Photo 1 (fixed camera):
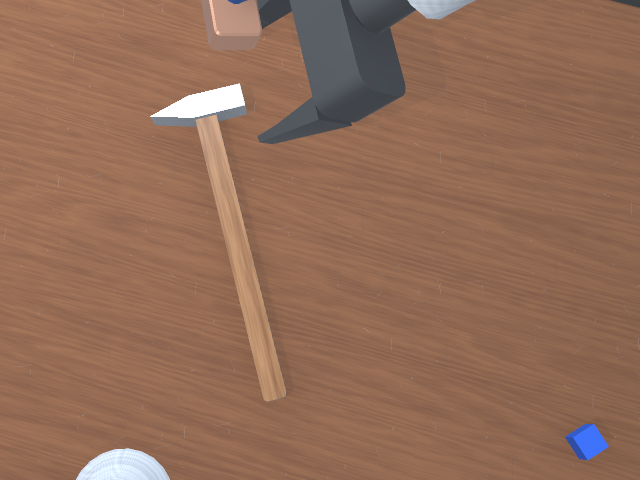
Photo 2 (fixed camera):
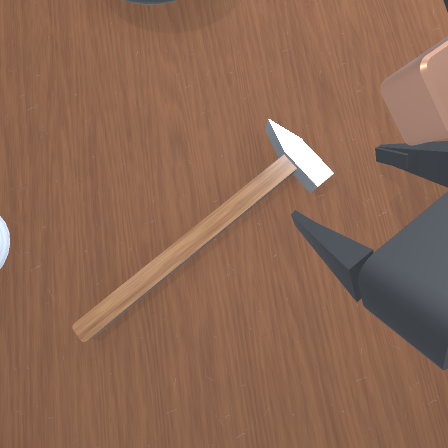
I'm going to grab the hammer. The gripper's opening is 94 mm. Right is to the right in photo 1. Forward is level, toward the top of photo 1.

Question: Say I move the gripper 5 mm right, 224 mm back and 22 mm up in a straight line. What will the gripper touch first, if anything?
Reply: Nothing
